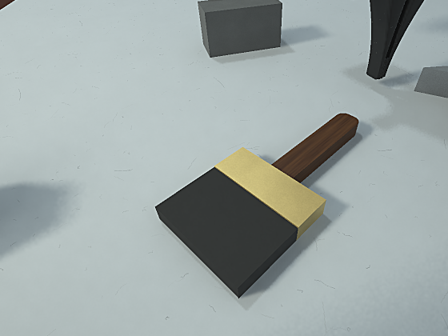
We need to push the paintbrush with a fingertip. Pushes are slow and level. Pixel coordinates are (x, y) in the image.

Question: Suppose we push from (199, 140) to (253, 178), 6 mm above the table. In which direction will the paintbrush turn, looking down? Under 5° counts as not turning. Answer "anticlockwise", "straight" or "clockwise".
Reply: straight
